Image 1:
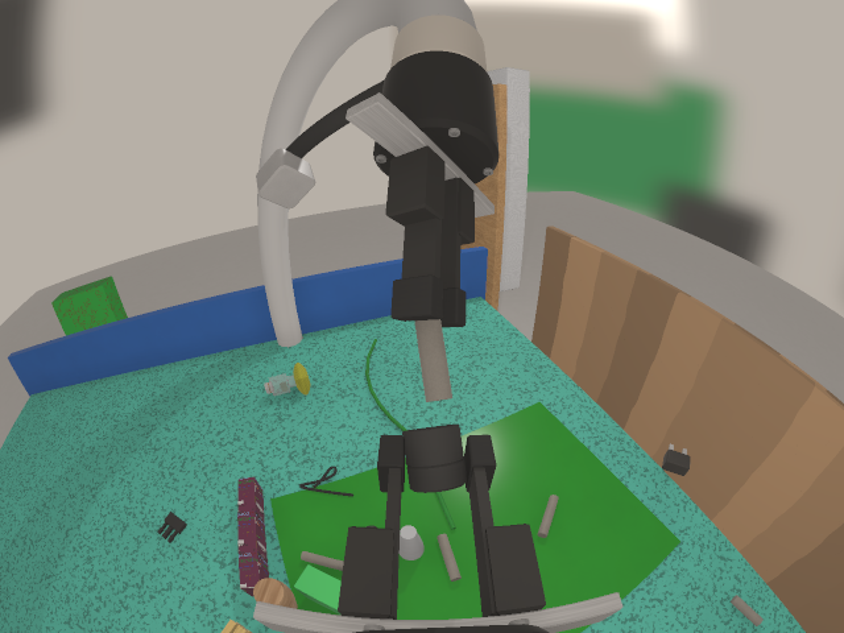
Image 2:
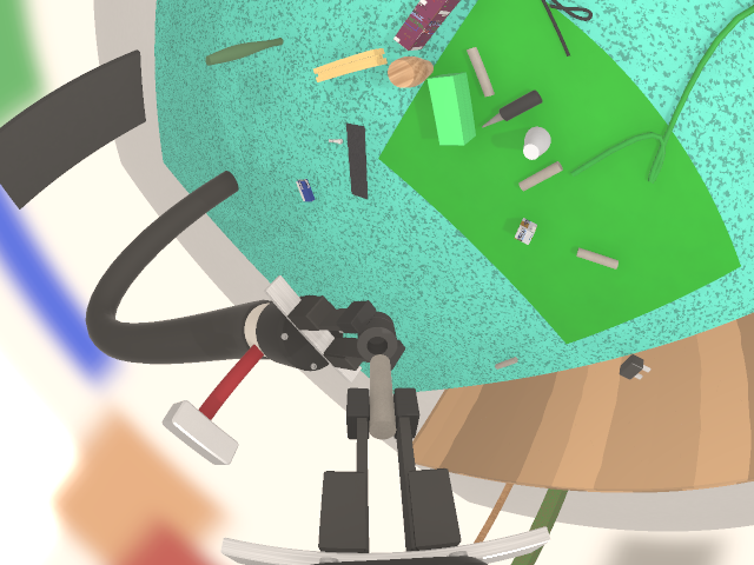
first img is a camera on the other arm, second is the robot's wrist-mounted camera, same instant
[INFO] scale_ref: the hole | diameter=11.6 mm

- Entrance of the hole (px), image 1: (430, 427)
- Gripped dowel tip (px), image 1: (439, 400)
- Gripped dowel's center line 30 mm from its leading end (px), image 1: (428, 326)
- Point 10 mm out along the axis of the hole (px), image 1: (427, 403)
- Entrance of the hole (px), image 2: (377, 345)
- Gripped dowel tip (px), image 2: (380, 362)
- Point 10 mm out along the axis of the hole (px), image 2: (378, 354)
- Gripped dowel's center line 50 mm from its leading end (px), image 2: (382, 427)
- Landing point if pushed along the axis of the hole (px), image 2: (379, 353)
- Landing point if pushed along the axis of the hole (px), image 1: (442, 426)
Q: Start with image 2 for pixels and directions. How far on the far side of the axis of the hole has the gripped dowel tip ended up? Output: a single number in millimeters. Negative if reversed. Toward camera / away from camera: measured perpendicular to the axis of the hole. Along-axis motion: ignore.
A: 5
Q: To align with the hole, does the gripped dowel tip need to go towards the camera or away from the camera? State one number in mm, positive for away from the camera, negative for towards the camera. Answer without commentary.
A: -5
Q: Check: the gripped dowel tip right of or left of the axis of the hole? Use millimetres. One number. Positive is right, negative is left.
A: 1
